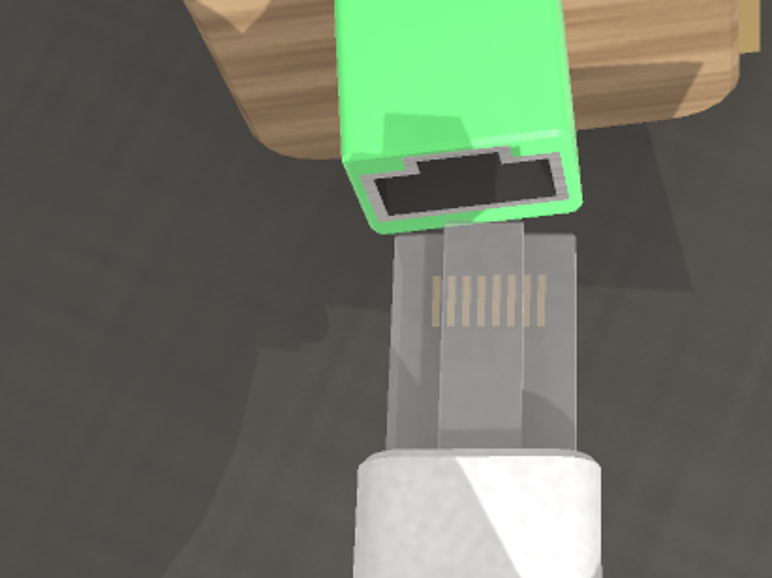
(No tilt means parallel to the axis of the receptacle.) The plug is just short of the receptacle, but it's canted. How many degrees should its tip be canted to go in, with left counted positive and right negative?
+5°
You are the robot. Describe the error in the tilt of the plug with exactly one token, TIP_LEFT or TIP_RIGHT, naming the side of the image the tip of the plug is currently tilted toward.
TIP_RIGHT
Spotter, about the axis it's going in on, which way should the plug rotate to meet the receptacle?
Counterclockwise
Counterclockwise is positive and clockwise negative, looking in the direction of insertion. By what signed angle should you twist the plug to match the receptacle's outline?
+4°
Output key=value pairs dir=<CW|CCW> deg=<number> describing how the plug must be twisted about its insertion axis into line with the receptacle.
dir=CCW deg=4
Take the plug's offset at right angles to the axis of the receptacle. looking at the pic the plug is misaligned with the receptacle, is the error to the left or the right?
to the right
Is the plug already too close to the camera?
Yes
